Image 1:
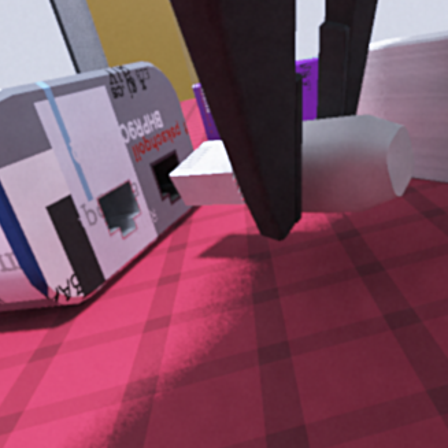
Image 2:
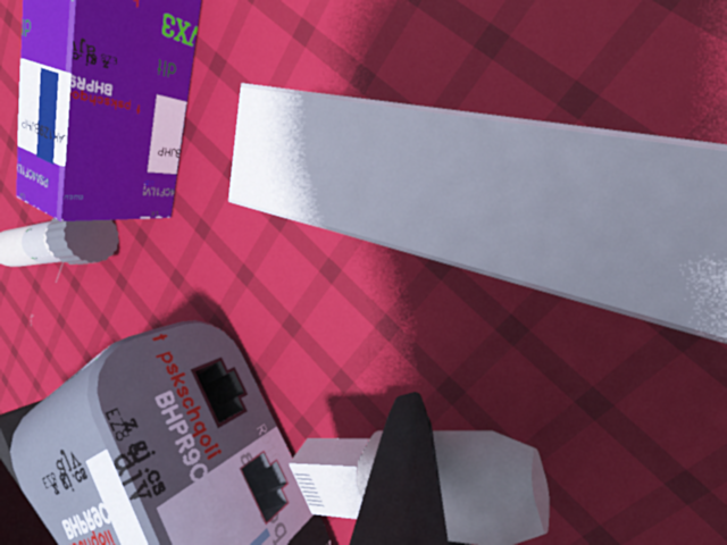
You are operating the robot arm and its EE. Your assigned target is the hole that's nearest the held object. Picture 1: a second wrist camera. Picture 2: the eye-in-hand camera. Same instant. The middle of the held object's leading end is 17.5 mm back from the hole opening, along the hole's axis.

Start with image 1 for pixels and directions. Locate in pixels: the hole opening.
(120, 206)
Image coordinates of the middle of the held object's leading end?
(194, 173)
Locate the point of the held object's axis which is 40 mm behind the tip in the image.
(391, 161)
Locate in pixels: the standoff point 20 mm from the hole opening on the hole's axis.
(212, 192)
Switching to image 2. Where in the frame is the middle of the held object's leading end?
(308, 475)
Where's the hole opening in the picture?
(264, 486)
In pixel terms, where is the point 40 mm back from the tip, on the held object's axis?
(528, 489)
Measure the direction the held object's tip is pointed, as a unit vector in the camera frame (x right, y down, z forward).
[-0.86, 0.17, 0.49]
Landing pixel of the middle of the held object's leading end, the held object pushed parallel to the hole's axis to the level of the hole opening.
(251, 495)
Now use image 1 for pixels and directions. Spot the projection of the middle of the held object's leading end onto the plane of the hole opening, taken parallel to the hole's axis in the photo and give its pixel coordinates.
(113, 186)
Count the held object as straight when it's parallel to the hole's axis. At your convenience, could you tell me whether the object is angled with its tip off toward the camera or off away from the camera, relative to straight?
Away
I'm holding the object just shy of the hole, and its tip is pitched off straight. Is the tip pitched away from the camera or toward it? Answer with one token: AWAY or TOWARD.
AWAY
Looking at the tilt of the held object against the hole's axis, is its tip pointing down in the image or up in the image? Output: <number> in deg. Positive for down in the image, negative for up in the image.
-5
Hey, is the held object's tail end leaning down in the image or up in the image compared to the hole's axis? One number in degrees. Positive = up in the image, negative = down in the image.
-5
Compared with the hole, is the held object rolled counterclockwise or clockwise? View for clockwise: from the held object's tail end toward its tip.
Counterclockwise
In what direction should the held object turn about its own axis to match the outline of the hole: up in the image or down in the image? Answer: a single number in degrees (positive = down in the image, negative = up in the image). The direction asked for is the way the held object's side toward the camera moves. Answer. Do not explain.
-15
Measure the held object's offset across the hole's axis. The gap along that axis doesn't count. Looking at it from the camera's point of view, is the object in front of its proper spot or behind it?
front
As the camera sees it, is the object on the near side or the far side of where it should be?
the near side
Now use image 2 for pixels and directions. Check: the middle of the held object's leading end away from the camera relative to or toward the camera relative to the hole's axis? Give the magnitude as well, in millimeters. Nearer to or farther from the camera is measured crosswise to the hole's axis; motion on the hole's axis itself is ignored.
Toward, 3.9 mm
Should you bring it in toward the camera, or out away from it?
Out away from it
